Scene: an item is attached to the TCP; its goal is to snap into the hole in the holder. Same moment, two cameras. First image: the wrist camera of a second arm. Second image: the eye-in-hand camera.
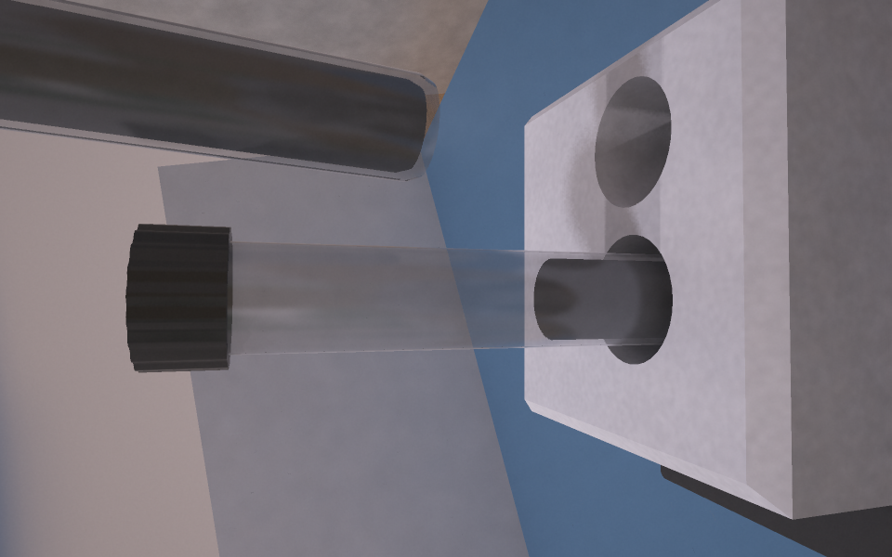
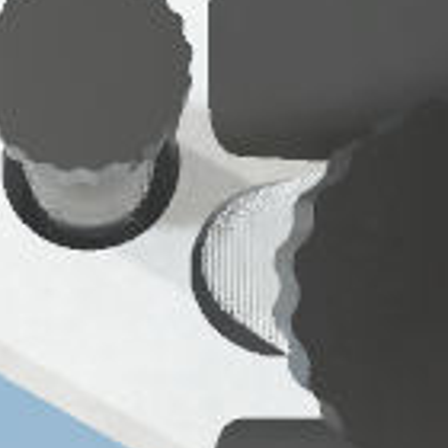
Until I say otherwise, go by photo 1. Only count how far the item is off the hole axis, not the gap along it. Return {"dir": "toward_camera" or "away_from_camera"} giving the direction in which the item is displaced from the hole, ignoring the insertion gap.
{"dir": "toward_camera"}
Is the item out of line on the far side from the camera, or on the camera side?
On the camera side, 2 mm.
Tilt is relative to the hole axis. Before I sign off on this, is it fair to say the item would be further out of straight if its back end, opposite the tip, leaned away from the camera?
No
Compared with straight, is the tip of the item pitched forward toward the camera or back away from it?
The tip is pitched back away from the camera.
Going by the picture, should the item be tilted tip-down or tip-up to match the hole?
tip-up
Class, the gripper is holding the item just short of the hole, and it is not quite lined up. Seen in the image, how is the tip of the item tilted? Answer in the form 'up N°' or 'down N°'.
down 4°
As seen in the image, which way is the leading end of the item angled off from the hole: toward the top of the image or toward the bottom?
bottom
